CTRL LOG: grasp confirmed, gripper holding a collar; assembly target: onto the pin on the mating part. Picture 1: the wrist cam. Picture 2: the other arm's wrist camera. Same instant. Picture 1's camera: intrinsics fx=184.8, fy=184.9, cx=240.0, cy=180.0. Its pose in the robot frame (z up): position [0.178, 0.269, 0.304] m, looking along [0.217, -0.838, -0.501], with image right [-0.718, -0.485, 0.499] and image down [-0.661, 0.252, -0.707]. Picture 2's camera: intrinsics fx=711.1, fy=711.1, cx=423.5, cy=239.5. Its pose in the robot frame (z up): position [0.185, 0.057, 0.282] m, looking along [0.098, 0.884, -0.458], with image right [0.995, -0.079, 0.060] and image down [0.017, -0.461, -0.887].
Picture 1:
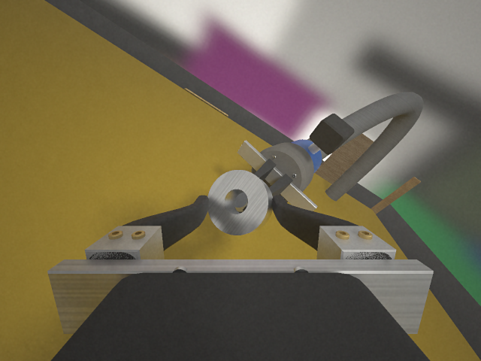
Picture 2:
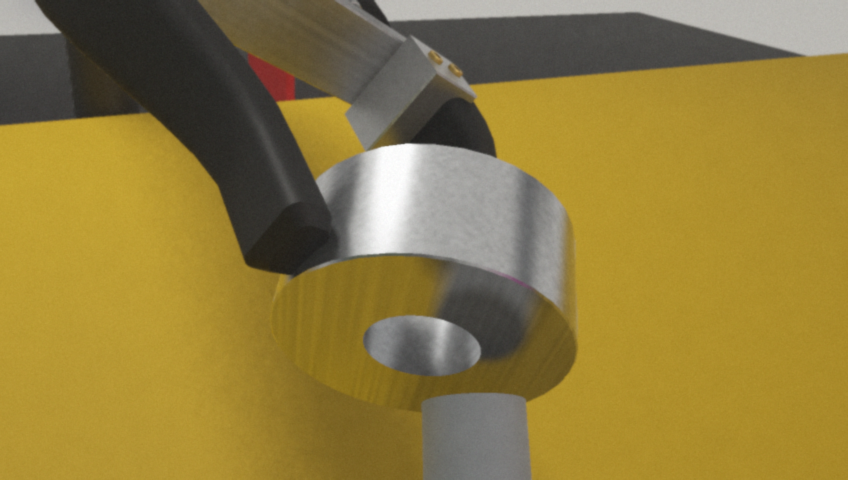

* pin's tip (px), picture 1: (238, 198)
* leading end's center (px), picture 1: (244, 203)
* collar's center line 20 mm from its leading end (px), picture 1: (236, 201)
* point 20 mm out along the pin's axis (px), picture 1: (237, 194)
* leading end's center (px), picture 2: (421, 347)
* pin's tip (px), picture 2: (473, 402)
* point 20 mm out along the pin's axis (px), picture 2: (467, 276)
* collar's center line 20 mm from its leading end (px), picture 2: (434, 245)
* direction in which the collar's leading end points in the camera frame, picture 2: [-0.11, 0.78, -0.62]
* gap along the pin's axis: 8 mm
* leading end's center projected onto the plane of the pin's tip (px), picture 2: (422, 402)
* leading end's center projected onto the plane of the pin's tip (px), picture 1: (245, 204)
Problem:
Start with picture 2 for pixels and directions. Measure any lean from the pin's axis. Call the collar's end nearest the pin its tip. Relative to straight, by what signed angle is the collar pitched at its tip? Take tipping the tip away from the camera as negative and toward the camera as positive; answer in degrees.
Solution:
+16°
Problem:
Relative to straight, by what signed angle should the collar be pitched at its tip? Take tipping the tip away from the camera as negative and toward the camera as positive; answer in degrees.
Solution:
-16°
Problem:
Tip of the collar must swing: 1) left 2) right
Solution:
2
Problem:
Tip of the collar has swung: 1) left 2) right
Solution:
1
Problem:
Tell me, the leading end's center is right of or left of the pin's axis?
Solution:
left
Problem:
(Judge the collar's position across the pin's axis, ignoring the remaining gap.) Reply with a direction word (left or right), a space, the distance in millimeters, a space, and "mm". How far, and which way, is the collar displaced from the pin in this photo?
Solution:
left 8 mm
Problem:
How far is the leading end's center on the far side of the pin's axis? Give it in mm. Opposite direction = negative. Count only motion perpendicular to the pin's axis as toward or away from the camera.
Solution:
-1
